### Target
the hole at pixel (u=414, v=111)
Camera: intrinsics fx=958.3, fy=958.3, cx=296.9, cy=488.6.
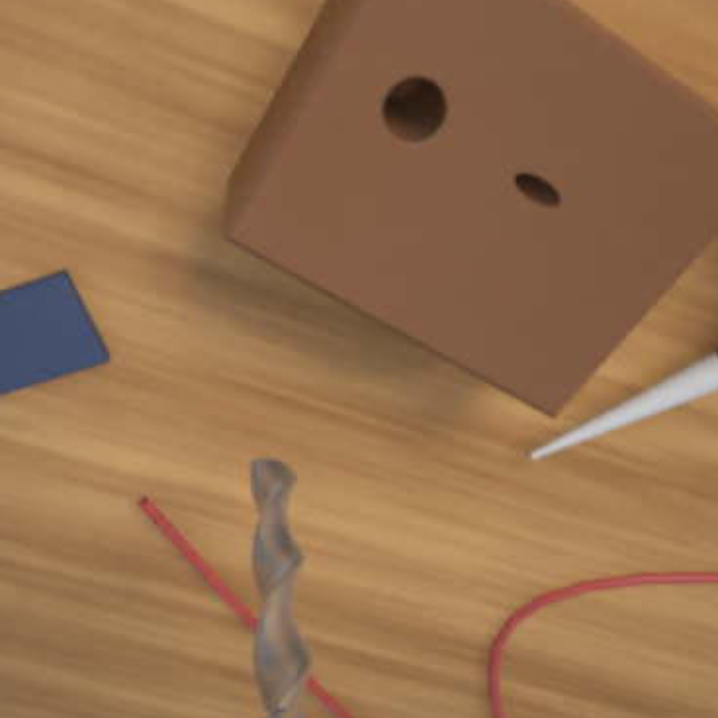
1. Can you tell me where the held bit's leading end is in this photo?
(273, 468)

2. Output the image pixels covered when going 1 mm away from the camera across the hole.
8.4

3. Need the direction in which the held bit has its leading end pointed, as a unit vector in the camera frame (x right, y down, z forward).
[-0.05, -0.60, 0.80]

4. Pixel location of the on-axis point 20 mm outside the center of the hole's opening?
(434, 164)

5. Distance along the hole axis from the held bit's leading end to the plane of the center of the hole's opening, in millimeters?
6.5 mm

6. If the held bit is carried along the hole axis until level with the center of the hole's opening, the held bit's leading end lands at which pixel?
(274, 444)

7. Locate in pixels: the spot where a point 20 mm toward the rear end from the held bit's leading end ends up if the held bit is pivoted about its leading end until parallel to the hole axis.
(272, 557)

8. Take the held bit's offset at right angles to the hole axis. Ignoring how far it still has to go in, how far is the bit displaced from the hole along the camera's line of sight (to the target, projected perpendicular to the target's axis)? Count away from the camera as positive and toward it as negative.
+46.5 mm

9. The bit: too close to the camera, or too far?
Too far

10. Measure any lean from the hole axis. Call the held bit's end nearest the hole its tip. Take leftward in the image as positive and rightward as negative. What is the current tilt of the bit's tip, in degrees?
2°

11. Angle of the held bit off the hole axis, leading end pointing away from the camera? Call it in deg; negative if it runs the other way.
0
